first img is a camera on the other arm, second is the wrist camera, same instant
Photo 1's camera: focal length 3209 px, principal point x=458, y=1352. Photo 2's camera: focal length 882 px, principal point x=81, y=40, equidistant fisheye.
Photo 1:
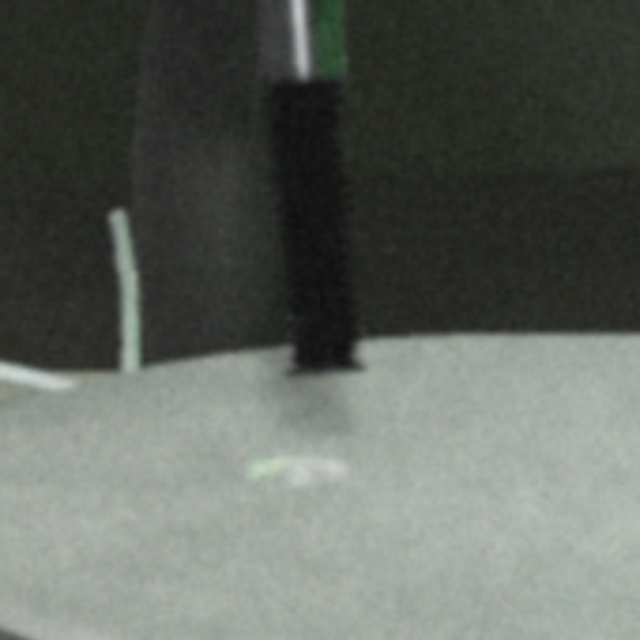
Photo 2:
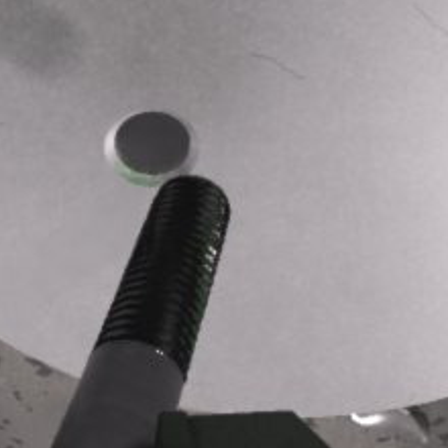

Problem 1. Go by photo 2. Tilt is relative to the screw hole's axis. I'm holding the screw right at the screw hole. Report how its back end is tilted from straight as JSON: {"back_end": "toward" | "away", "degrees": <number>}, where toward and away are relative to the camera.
{"back_end": "toward", "degrees": 4.6}
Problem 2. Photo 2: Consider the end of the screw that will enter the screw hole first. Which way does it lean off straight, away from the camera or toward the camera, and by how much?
Away from the camera, 4.6°
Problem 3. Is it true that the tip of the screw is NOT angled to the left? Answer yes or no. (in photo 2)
yes
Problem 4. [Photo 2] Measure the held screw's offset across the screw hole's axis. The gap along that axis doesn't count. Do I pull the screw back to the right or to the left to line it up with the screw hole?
left
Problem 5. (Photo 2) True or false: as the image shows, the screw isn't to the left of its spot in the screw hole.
True
